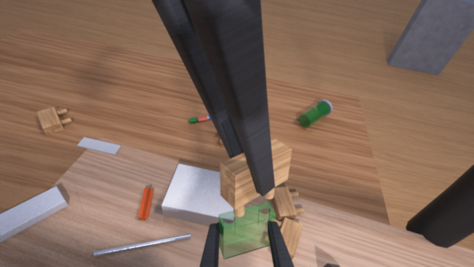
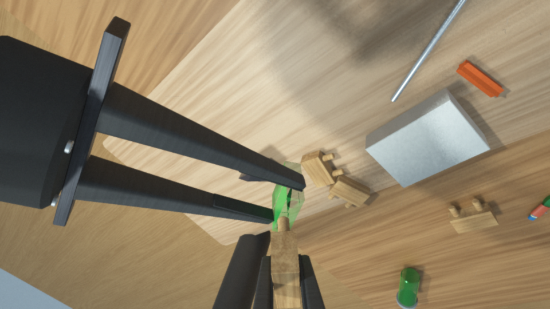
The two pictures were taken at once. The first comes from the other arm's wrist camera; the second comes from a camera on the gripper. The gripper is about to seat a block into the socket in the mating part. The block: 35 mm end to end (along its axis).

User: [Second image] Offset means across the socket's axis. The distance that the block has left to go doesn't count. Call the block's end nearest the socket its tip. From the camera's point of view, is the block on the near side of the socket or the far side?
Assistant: The far side.
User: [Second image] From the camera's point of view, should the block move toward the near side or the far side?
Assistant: Toward the near side.
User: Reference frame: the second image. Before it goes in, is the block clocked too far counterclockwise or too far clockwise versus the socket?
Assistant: counterclockwise
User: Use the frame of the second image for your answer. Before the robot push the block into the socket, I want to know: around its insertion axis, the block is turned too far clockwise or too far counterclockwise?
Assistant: Too far counterclockwise
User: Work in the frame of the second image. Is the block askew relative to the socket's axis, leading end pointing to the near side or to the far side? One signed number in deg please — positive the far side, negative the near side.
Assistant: 0.0
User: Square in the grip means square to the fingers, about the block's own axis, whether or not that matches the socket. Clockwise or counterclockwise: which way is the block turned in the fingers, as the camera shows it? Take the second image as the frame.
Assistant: counterclockwise
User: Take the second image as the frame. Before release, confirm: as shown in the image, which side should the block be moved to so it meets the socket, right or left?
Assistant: Right
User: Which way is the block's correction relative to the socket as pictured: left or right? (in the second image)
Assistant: Right
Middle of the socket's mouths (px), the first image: (247, 213)
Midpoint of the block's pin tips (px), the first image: (254, 204)
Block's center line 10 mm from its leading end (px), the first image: (255, 191)
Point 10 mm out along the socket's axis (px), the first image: (247, 201)
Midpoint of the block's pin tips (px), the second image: (284, 231)
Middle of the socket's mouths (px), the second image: (287, 216)
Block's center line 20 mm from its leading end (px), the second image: (286, 263)
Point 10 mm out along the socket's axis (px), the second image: (288, 230)
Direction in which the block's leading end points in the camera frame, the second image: [-0.02, -0.67, 0.74]
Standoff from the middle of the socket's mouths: 7.8 mm
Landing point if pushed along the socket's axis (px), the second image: (283, 219)
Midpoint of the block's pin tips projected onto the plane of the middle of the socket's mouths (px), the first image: (253, 214)
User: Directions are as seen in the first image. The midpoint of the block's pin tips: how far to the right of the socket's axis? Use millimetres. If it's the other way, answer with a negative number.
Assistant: 3.9
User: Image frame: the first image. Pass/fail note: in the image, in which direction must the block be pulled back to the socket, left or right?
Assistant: Left
